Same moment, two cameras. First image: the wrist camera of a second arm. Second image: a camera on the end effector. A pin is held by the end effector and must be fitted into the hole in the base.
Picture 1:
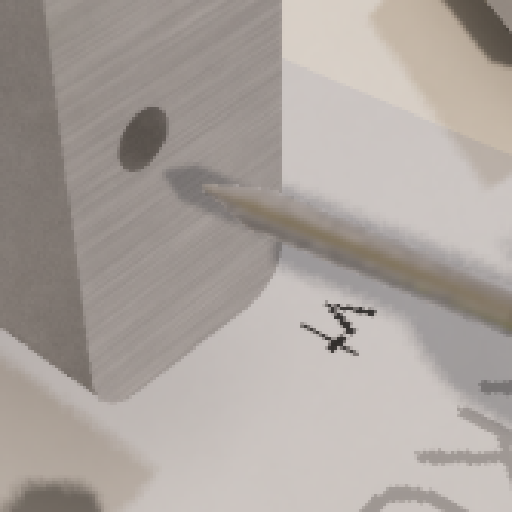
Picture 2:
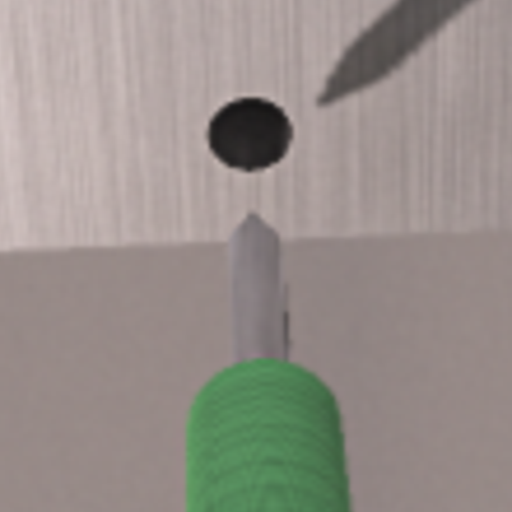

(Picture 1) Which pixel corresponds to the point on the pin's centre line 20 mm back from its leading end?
(376, 256)

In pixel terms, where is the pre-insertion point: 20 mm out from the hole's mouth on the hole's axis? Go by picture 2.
(255, 261)

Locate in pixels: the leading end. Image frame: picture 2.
(252, 214)

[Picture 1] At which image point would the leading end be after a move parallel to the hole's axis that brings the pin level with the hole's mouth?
(132, 145)

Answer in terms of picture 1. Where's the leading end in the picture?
(204, 186)

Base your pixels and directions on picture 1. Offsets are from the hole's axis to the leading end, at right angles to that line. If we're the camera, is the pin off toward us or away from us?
toward us

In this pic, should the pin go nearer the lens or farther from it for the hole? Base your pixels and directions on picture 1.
Farther

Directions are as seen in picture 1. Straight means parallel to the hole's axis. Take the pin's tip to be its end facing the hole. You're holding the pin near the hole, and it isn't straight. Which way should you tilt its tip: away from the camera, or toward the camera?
away

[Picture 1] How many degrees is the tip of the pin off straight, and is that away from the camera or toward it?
6°, toward the camera

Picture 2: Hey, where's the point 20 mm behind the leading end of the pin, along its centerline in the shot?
(258, 317)

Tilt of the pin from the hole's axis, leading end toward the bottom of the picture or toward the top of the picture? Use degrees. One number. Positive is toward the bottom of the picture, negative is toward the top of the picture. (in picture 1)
7

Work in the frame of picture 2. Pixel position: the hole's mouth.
(250, 134)

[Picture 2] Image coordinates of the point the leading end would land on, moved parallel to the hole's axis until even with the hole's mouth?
(250, 150)

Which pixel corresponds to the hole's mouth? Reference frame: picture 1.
(143, 139)

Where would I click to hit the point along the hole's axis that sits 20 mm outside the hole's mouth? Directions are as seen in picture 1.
(284, 219)

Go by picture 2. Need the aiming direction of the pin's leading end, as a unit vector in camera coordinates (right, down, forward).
[-0.02, -0.46, 0.89]

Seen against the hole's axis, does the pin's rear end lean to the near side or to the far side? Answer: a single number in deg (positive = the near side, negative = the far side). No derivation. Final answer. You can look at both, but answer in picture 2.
9

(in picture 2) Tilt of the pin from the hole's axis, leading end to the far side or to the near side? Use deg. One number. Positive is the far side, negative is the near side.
9
